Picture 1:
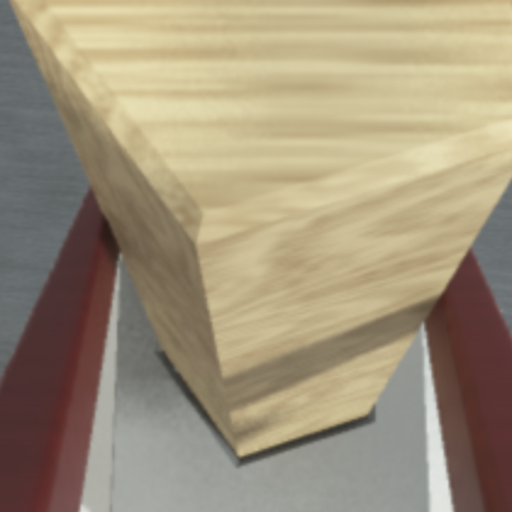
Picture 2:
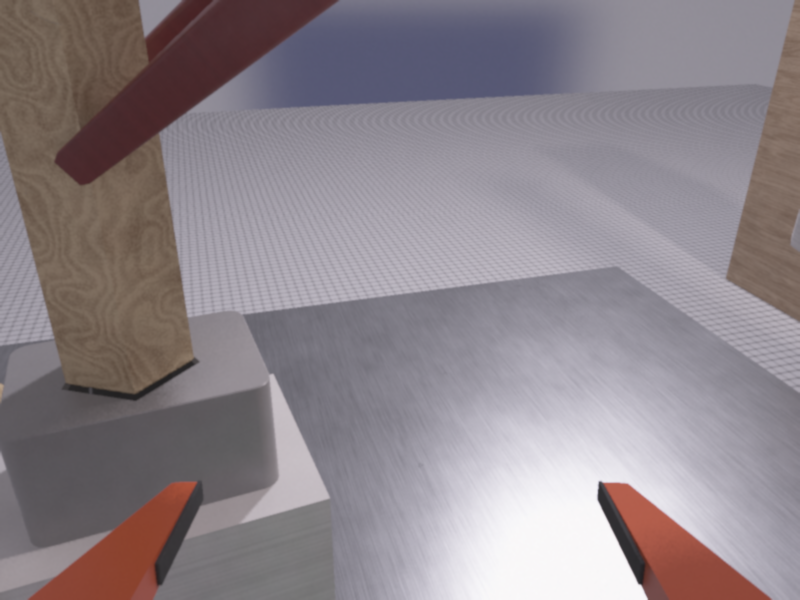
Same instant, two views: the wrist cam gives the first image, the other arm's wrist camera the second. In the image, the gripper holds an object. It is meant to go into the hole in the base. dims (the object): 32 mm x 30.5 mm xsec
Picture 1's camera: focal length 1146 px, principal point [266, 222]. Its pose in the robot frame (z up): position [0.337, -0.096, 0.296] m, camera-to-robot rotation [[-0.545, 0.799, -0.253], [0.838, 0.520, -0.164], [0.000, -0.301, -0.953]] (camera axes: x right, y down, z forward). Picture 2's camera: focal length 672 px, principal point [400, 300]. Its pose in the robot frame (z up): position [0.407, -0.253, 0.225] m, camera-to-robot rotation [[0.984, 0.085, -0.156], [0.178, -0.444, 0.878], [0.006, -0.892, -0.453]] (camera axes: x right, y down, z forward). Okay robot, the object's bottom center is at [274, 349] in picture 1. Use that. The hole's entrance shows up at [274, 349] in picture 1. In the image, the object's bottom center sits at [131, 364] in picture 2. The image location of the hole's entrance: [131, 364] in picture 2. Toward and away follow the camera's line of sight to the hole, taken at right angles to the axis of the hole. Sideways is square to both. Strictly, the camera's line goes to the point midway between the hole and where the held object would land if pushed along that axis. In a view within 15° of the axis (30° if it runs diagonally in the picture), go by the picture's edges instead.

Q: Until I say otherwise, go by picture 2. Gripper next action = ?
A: It's lined up and straight, so slide it straight in.
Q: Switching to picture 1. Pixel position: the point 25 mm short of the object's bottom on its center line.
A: [276, 311]
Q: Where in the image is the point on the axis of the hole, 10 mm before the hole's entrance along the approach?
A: [275, 336]
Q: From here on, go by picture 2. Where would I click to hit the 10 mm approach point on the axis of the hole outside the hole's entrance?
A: [125, 332]
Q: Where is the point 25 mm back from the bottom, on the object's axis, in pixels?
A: [114, 281]
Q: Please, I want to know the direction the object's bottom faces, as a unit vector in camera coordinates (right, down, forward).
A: [-0.01, 0.89, 0.45]
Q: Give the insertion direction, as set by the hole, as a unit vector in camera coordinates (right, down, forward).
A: [-0.01, 0.89, 0.45]
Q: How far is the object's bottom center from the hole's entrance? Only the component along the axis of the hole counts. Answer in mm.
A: 0.2 mm
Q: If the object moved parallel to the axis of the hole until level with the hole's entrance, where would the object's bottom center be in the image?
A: [131, 364]
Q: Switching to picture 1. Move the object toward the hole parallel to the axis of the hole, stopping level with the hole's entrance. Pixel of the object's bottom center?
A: [274, 349]
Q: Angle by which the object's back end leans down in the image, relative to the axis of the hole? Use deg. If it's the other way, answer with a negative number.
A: 0.1
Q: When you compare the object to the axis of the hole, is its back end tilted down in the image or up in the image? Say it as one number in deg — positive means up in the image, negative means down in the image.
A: -0.1
